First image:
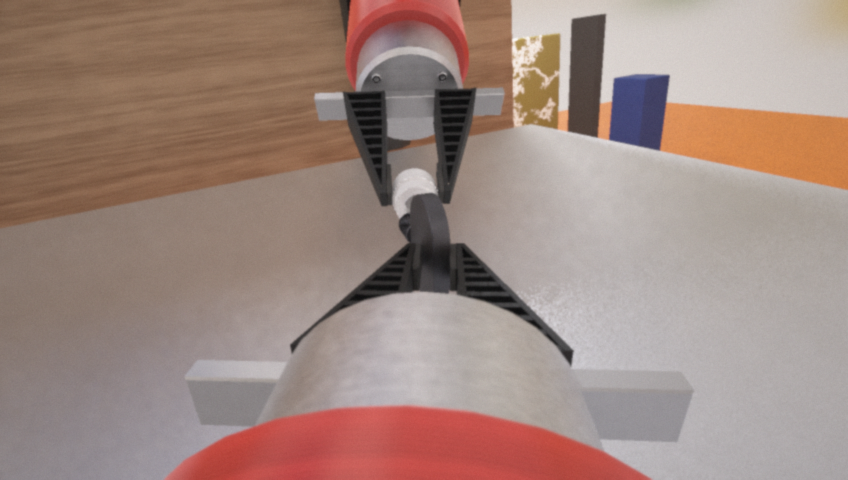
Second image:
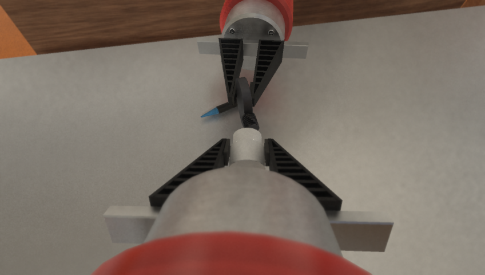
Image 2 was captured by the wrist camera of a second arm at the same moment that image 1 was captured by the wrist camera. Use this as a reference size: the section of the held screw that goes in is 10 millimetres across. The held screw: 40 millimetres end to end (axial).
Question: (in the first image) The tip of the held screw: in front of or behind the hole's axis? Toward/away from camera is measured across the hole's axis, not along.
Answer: Behind
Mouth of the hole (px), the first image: (416, 207)
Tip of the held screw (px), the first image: (409, 222)
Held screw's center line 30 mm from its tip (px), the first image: (432, 253)
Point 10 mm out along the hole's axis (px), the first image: (418, 215)
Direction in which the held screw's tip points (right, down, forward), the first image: [-0.28, -0.40, 0.87]
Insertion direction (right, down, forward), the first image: [-0.05, -0.41, 0.91]
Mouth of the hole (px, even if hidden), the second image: (247, 136)
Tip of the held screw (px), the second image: (252, 129)
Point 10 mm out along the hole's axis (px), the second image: (247, 124)
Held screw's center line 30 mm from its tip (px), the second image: (242, 99)
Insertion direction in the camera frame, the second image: [-0.03, 0.81, -0.58]
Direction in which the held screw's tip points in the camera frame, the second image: [0.21, 0.78, -0.58]
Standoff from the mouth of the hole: 8 mm
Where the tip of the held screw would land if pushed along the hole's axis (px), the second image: (252, 139)
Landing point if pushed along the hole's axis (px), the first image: (408, 215)
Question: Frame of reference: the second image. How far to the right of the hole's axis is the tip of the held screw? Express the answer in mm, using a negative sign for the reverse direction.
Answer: 4
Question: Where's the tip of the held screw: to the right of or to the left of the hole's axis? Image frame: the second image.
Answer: Right
